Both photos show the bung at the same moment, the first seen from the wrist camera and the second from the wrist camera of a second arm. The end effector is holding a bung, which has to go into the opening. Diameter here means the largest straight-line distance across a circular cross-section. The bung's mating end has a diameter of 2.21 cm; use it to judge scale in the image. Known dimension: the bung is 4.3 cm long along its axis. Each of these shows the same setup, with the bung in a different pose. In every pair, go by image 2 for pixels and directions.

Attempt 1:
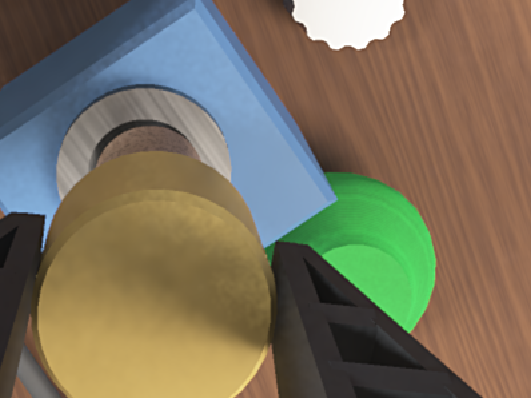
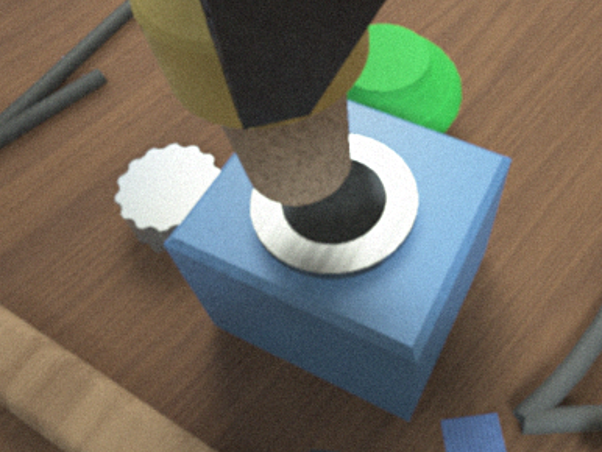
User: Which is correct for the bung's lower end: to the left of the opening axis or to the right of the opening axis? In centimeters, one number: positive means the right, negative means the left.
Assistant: -0.6
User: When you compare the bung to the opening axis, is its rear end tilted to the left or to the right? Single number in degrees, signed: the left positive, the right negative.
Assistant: 3
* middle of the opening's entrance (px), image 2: (333, 198)
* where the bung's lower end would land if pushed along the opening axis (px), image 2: (308, 205)
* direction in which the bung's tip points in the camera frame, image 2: [0.07, 0.53, 0.85]

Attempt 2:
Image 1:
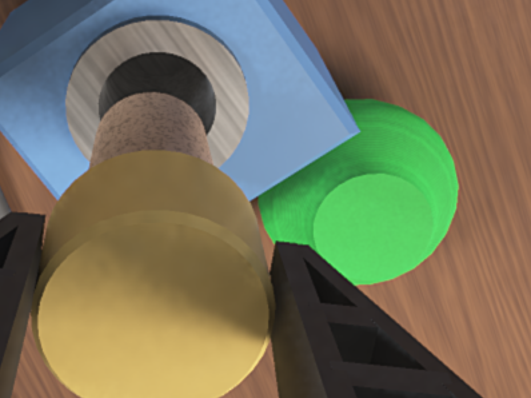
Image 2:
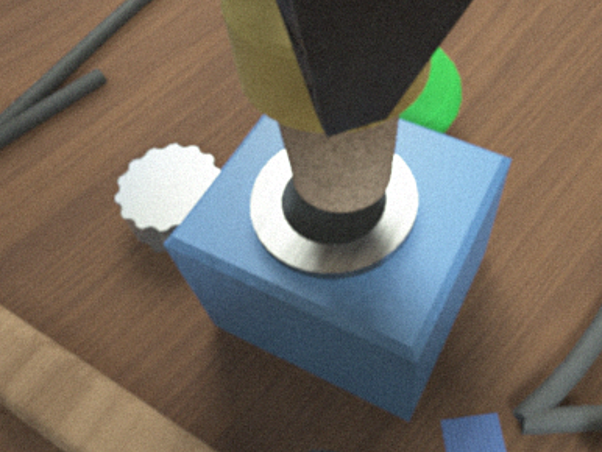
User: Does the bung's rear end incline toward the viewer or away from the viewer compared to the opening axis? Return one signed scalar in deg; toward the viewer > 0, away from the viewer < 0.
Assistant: -2
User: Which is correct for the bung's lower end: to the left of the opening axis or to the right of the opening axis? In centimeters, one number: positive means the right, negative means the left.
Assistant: 0.2
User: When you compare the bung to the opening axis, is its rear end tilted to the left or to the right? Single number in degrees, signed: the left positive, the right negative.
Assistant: -1
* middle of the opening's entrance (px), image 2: (333, 198)
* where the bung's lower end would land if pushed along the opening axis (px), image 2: (345, 198)
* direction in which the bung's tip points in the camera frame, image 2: [0.01, 0.57, 0.82]

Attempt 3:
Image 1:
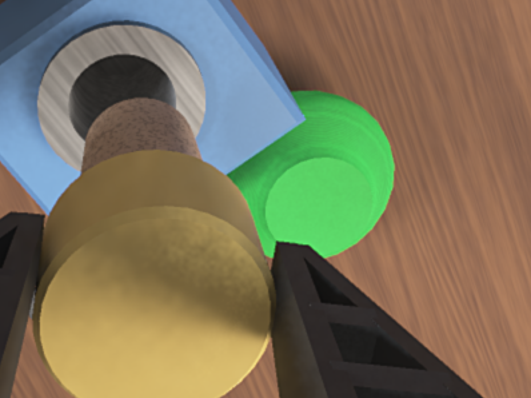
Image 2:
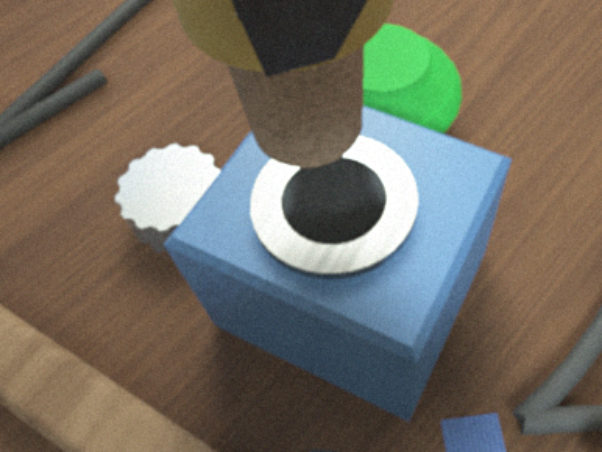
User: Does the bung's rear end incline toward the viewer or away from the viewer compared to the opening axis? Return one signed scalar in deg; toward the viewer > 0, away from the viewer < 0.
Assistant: 0
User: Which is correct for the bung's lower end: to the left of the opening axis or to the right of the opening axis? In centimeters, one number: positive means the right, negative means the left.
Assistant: -0.3
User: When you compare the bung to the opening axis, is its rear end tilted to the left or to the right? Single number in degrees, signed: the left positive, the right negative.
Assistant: 0
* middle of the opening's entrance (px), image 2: (333, 198)
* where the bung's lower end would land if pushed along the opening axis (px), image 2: (319, 193)
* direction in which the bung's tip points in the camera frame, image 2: [0.02, 0.54, 0.84]

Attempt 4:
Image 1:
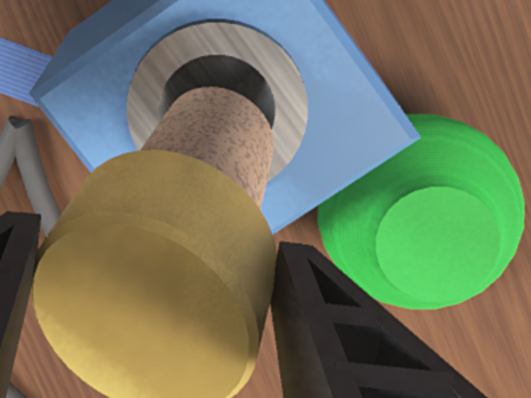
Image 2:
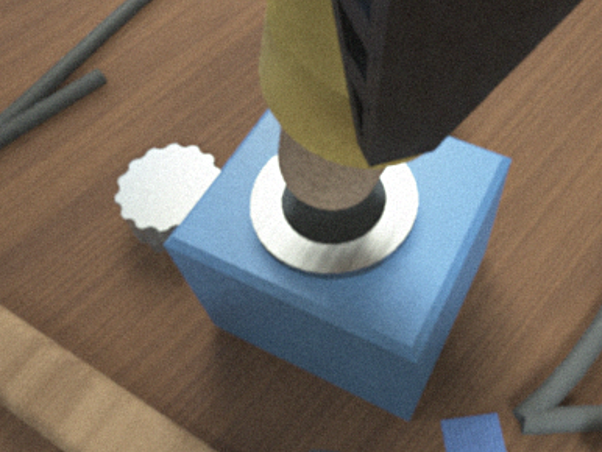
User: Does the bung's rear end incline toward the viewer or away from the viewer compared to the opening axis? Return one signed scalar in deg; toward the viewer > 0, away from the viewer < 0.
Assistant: 11
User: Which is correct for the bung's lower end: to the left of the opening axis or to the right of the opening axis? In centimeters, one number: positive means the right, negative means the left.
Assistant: 0.0
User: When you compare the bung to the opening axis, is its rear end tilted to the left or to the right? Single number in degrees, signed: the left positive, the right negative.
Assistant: -13
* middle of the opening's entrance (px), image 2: (333, 198)
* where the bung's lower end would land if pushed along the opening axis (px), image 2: (333, 198)
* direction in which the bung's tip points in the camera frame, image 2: [-0.23, 0.38, 0.89]

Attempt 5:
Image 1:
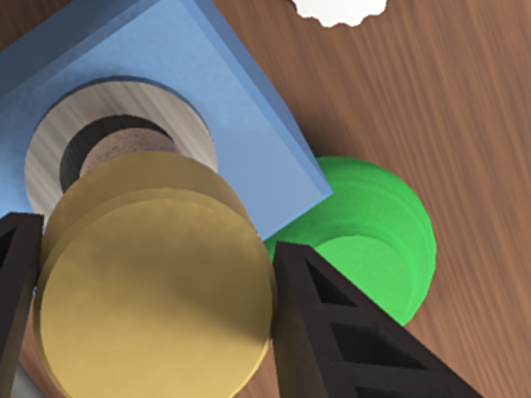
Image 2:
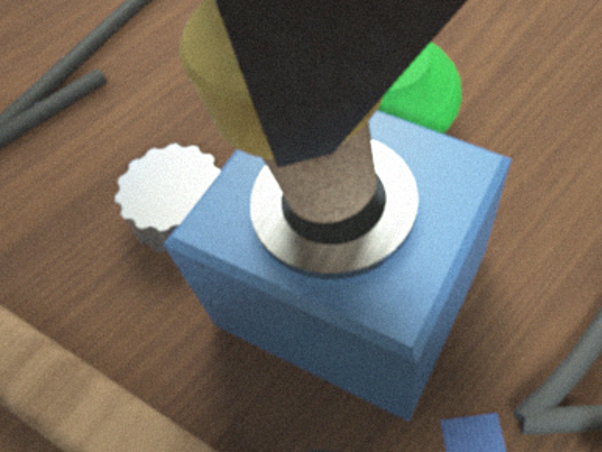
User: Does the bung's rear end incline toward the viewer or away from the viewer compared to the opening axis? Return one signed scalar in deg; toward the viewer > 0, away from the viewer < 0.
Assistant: -1
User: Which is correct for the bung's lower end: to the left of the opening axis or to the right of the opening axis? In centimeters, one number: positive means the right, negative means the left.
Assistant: 0.0
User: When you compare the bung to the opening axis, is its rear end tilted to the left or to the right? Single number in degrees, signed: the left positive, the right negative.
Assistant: 7
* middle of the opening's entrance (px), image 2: (333, 198)
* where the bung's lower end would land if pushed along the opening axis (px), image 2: (331, 189)
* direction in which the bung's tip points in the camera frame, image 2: [0.15, 0.54, 0.83]
